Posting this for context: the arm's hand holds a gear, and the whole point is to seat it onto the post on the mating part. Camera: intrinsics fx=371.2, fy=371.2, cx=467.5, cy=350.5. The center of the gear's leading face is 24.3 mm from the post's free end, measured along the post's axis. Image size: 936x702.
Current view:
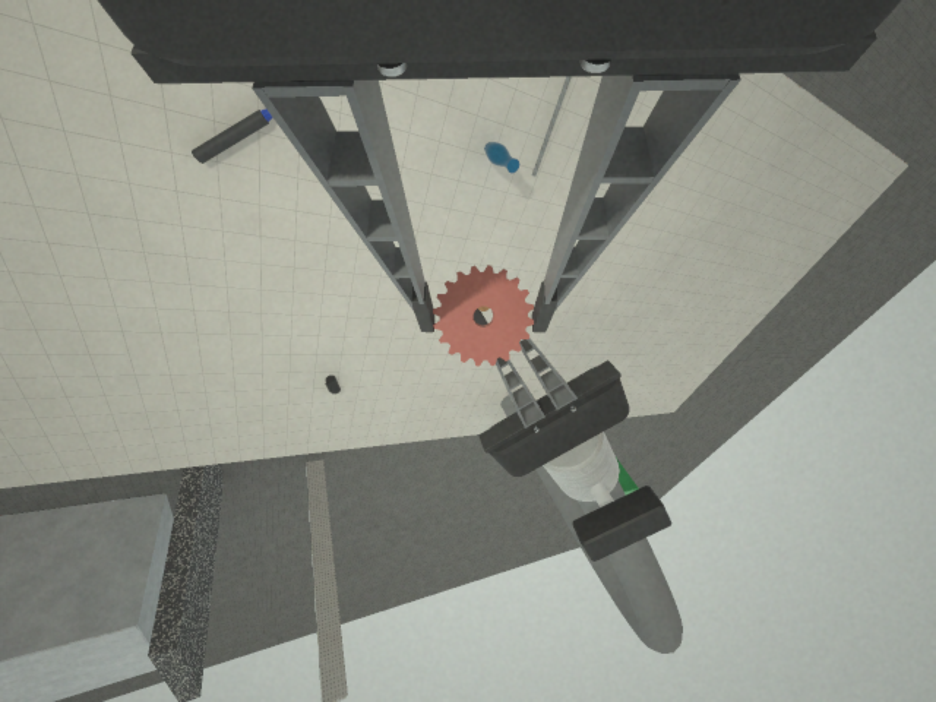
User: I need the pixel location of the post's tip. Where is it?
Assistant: (483, 304)
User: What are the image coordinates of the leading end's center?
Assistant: (482, 315)
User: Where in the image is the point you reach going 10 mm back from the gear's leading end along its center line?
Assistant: (483, 316)
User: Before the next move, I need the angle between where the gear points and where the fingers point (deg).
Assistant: 30°
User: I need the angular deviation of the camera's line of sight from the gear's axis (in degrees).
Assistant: 4°
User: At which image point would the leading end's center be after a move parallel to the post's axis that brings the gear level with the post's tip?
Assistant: (482, 312)
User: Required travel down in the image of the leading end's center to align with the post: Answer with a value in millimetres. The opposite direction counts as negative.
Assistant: -4.9
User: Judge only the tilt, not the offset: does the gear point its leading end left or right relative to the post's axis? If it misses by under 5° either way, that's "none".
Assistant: none
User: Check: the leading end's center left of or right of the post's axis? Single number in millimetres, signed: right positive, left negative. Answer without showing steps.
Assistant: -0.8
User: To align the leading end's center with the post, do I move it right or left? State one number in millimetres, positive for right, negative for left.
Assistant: 0.8
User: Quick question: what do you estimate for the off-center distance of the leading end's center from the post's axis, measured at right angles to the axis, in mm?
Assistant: 5.0 mm
